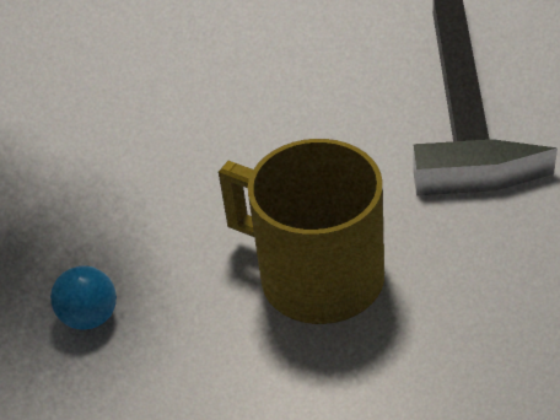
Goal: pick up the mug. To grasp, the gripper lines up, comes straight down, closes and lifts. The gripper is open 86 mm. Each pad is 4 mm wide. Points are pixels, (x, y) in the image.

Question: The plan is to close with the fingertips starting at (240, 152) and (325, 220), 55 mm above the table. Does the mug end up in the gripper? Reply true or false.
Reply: true
